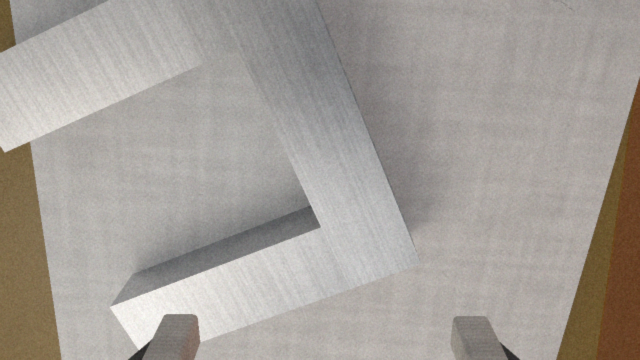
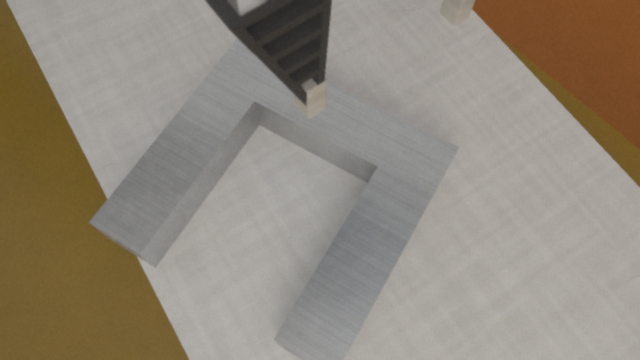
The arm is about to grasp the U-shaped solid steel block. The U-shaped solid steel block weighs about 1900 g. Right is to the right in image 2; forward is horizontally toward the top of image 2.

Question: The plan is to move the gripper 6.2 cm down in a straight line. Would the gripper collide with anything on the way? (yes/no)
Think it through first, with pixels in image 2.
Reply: Path of the gripper's tip: (385, 58) to (369, 137)
Height above the table: 10.0 cm to 3.8 cm
Nothing is in the way.
Answer: no
